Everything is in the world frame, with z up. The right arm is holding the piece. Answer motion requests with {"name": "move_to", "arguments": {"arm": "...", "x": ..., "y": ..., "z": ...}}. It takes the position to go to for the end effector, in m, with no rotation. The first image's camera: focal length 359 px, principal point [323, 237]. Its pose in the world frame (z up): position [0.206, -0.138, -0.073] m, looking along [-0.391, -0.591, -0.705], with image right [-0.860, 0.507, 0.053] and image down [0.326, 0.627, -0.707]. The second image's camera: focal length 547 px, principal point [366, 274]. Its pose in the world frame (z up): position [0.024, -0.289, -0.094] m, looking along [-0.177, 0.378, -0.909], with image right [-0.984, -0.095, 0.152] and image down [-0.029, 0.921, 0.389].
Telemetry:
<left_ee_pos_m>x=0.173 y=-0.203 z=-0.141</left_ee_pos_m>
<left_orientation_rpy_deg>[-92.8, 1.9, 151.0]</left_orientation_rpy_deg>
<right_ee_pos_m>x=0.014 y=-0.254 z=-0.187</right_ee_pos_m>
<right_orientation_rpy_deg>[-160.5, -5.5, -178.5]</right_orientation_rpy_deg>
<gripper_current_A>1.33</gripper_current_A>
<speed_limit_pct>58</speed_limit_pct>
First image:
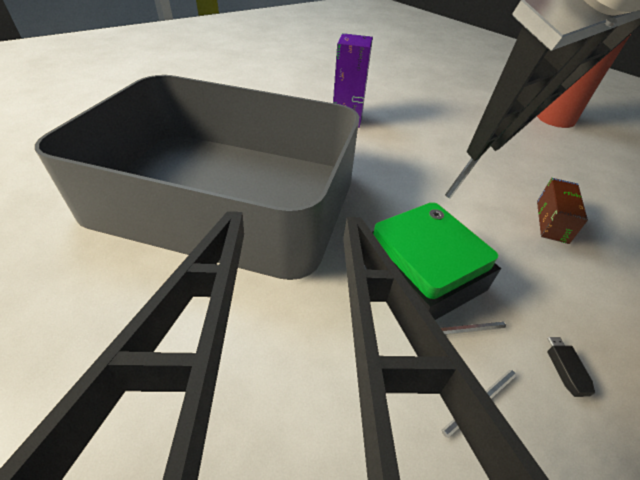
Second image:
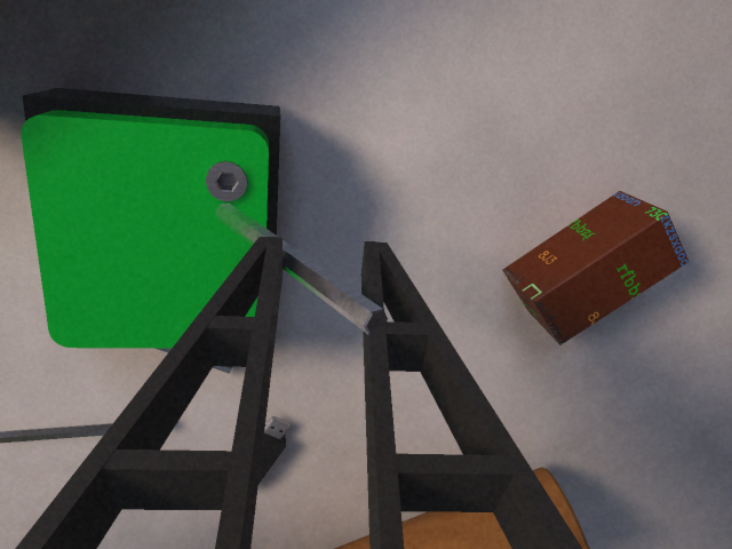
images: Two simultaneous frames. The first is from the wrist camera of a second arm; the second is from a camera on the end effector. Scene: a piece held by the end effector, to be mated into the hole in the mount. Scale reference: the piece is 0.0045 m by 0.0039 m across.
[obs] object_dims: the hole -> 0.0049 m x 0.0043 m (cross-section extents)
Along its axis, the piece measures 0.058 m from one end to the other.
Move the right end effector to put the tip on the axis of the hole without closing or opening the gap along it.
{"name": "move_to", "arguments": {"arm": "right", "x": 0.015, "y": -0.257, "z": -0.187}}
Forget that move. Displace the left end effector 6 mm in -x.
{"name": "move_to", "arguments": {"arm": "left", "x": 0.167, "y": -0.203, "z": -0.141}}
